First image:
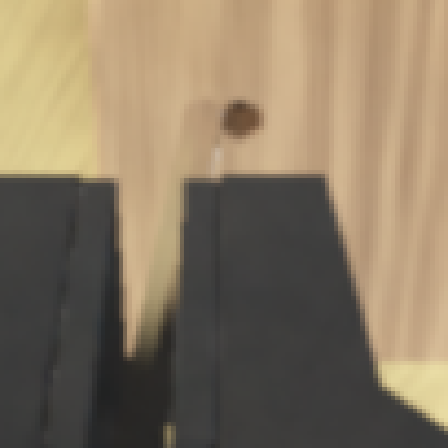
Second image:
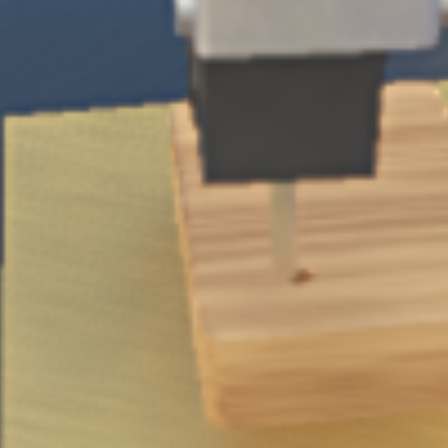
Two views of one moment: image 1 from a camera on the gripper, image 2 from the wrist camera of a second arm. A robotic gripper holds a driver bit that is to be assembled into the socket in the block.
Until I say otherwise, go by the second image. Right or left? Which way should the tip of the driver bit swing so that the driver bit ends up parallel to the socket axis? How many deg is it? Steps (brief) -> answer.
Tip at (285,274)
10 mm back along its center line: (282,211)
If it were straight, that would be at (283,207)
The difference has a component of 0.8 px left
At about 8.14 px/mm, that's 0.8 / 8.14 = 0.1 mm
Its back end leans asin(0.1 / 10) = 1° that way, so its tip points right
Answer: 1° left

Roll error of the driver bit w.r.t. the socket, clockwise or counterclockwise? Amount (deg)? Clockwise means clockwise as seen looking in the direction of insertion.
Can't tell exactly from this view: probably between 24° clockwise and 6° counterclockwise. I'd look again from closer, or from another side.

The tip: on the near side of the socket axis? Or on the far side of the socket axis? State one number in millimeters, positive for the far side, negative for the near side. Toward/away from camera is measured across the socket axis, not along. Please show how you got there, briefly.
The second image: tip at (285,274), socket at (299,275)
The first image: tip at (204,113), socket at (239,120)
Let g be the gap along the axis, d the offset away from the second image's camera, and s the offset to the right in the second image
s ≈ -1.8 mm
In the second image it looks 0.1 mm out along the axis: 0.83 g + 0.55 d = 0.1
In the first image it looks -2.8 mm across the axis (right is positive): 0.99 d - 0.12 s = -2.8
Solving: g = 2.1 mm, d = -3.0 mm
Answer: -3.0

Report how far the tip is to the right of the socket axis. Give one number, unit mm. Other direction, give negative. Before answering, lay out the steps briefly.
Tip at (285,274), socket at (299,275)
Gap along the axis ≈ 2.2 mm
Pushed straight in, it lands at (285,288)
Its miss has a component of 14.3 px left
Scale that way ≈ 7.83 px/mm
Offset = 14.3 / 7.83 = 1.8 mm
Answer: -1.8
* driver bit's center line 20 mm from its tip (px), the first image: (172,277)
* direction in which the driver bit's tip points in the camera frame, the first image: [0.09, -0.51, 0.86]
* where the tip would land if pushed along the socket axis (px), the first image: (205,98)

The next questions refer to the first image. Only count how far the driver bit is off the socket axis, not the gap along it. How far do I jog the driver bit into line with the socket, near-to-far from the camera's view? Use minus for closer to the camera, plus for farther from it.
+2.1 mm

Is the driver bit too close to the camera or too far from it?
Too close

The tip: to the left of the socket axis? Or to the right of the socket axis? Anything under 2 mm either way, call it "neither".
left

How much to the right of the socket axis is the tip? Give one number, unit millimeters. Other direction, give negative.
-2.8
